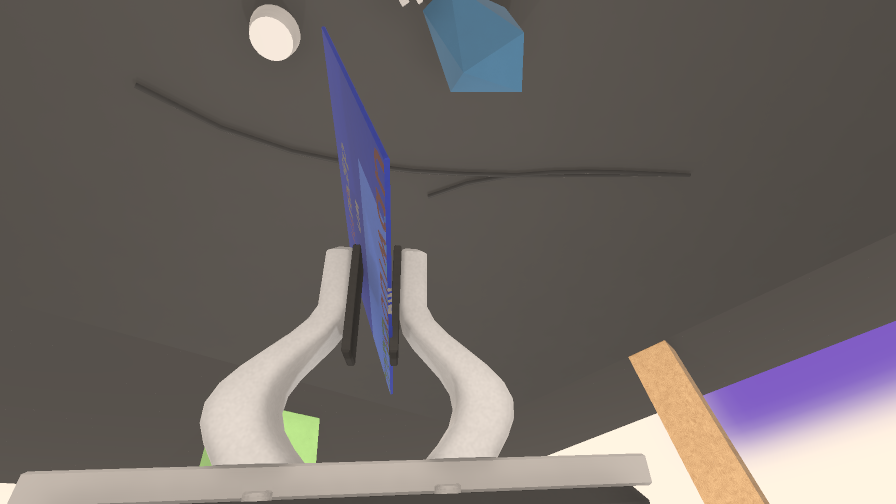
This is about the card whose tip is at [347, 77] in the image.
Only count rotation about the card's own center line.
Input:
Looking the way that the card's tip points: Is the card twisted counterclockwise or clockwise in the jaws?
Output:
clockwise
